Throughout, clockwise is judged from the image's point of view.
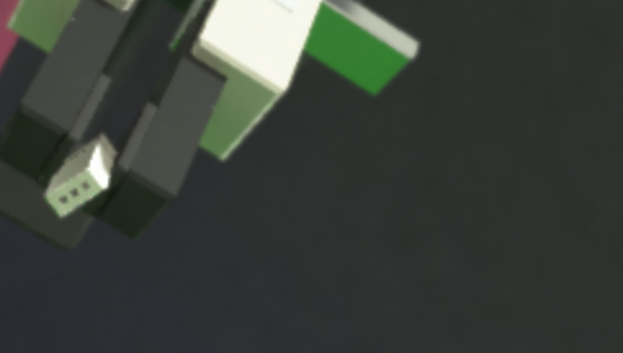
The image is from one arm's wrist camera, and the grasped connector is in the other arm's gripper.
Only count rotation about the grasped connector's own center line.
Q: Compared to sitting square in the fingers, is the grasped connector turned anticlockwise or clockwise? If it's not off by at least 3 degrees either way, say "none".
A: Clockwise
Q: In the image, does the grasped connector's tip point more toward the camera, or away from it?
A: Toward
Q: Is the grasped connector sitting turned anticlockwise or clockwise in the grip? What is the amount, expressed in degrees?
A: Clockwise, 23 degrees
